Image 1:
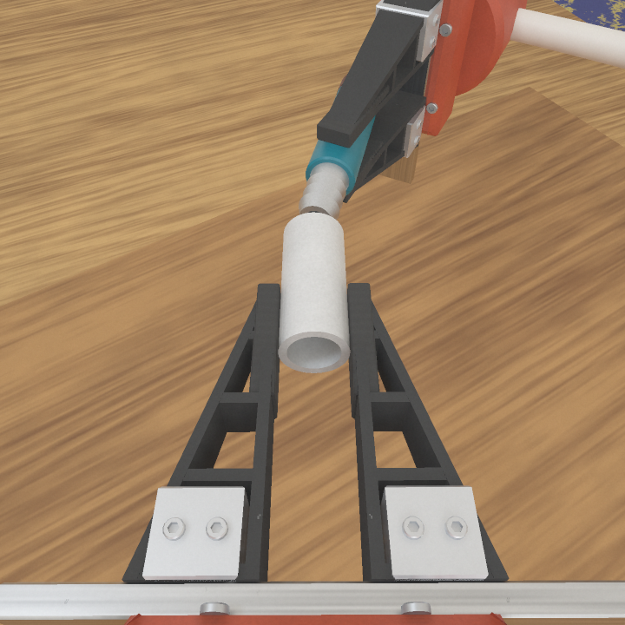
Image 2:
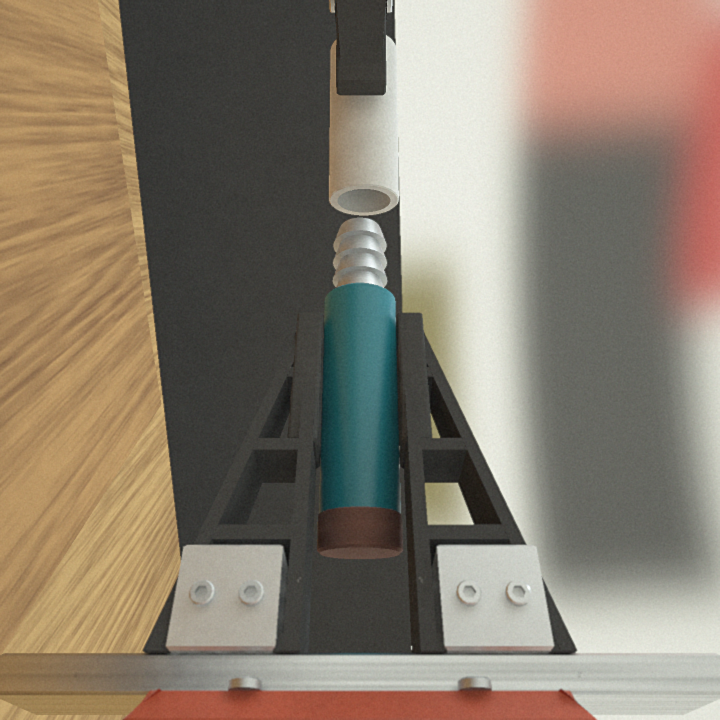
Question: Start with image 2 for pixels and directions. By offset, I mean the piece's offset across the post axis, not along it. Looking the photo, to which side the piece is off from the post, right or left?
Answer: Right
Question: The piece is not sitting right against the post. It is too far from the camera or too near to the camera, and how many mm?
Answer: Too near to the camera, by 1.4 mm.
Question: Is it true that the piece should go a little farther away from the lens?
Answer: Yes
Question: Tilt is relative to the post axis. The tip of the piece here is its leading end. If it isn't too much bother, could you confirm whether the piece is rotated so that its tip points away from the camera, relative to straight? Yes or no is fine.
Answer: Yes
